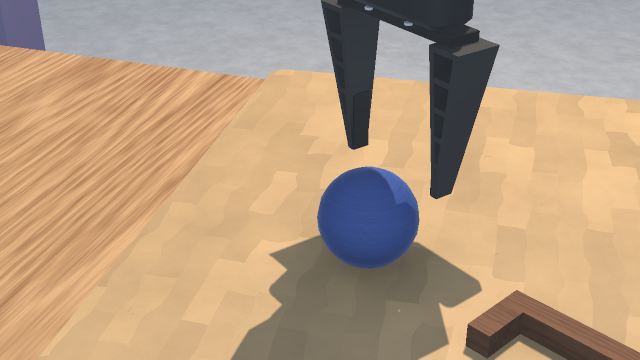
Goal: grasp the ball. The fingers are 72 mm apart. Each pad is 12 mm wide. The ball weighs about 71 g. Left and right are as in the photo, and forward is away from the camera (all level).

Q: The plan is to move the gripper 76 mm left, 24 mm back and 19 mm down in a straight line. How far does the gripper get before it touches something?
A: About 18 mm
